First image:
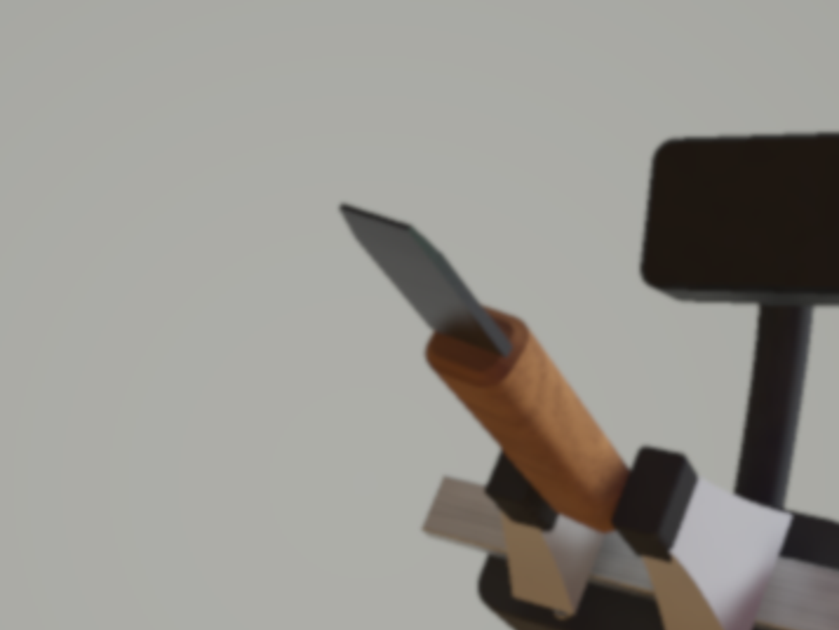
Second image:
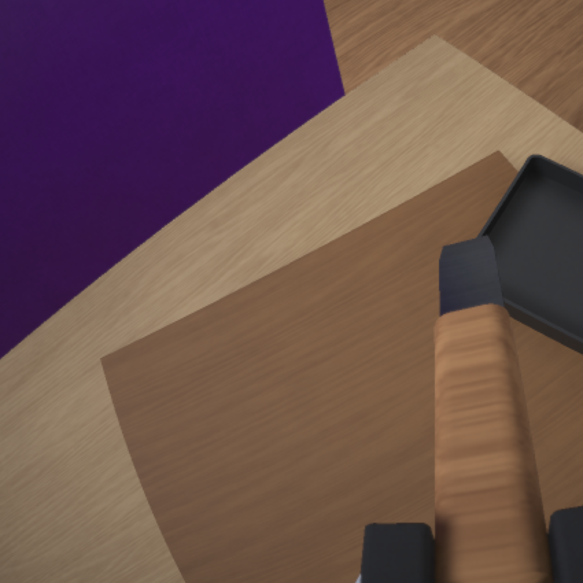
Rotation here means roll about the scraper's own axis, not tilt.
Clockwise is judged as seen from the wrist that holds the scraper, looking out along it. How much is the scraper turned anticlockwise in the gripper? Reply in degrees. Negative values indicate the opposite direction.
10
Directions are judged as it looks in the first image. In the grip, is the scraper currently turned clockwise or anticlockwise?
Clockwise
